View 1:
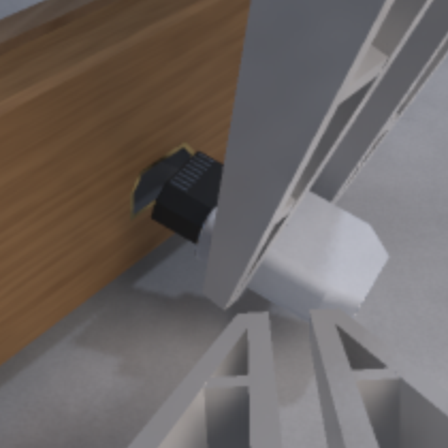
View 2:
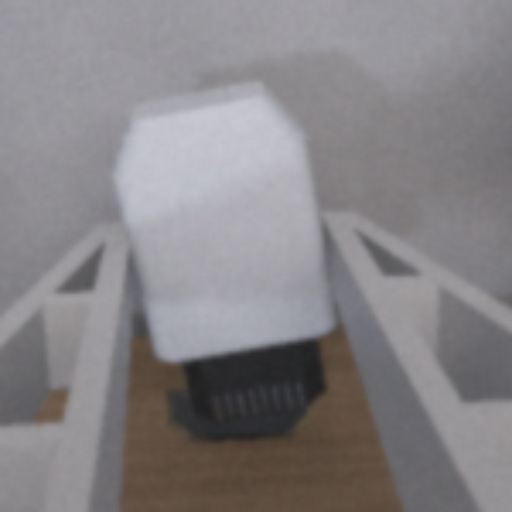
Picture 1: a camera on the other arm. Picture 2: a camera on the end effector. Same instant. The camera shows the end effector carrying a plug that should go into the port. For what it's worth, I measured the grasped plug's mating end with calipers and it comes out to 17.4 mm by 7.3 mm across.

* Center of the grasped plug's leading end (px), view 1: (177, 179)
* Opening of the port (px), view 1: (162, 177)
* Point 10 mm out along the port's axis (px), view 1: (204, 196)
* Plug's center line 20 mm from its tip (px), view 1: (270, 232)
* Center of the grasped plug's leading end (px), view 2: (260, 400)
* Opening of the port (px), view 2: (240, 412)
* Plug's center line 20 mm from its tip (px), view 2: (231, 261)
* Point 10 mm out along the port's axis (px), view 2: (239, 358)
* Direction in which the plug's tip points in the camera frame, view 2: [0.20, 0.92, 0.34]
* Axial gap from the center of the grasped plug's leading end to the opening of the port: 5.4 mm
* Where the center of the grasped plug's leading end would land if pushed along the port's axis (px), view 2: (260, 428)
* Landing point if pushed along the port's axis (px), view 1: (154, 169)
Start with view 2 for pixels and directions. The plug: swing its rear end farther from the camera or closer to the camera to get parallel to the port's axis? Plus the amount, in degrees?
14 deg closer
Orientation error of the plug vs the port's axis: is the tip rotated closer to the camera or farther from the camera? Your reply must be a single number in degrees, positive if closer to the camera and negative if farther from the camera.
+14
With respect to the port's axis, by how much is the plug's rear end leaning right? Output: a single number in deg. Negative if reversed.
-10
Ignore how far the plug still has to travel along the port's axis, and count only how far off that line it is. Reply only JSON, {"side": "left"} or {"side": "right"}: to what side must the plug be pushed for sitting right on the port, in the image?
{"side": "left"}
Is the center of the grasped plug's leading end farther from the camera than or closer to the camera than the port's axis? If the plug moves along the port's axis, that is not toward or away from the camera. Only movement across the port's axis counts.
Closer
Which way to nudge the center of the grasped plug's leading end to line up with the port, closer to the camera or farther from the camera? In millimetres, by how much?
2.8 mm farther
